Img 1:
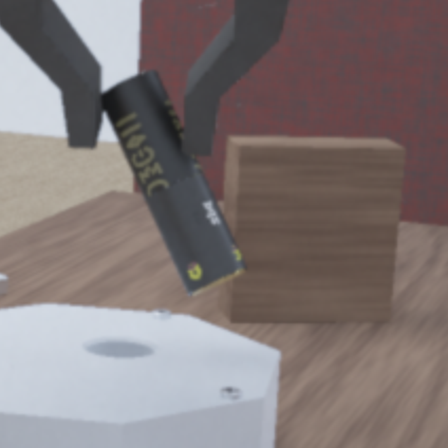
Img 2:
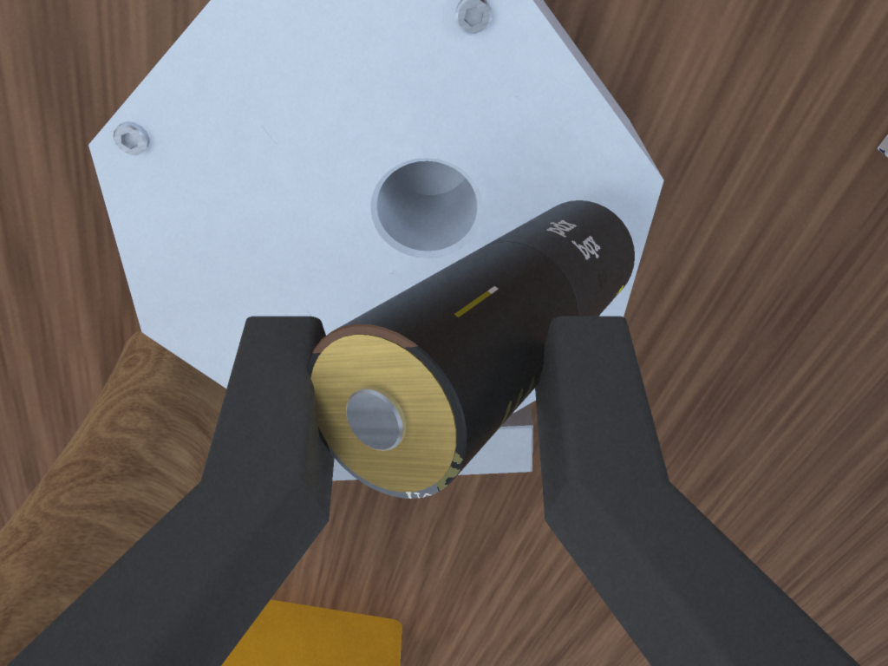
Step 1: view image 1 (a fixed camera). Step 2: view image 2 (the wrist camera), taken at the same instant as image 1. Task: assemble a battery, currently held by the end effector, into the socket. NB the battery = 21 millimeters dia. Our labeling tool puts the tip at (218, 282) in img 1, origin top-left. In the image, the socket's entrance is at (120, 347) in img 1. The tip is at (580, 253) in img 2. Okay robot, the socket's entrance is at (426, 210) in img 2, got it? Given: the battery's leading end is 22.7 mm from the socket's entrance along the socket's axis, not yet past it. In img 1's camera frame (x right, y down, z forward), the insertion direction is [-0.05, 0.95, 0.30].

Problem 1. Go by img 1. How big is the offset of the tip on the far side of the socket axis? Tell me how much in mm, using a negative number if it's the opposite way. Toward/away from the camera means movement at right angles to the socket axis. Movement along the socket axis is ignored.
0

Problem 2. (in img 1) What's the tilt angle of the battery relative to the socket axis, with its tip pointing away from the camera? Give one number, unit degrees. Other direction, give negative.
-18

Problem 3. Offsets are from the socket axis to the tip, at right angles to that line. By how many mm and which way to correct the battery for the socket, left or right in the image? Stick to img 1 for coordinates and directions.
31 mm left

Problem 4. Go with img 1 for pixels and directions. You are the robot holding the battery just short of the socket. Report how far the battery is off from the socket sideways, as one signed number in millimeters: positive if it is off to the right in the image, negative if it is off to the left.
+31 mm

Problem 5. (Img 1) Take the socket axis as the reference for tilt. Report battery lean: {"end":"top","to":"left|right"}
{"end":"top","to":"left"}

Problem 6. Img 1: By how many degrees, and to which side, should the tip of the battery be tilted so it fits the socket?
27° to the left
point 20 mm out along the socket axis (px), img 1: (122, 287)
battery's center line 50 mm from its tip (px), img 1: (153, 141)
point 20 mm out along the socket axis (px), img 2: (424, 259)
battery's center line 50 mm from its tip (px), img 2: (463, 348)
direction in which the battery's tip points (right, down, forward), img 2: [0.48, -0.34, 0.81]
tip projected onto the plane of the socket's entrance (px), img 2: (564, 198)
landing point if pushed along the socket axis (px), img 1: (214, 350)

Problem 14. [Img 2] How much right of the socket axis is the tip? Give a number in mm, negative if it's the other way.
31
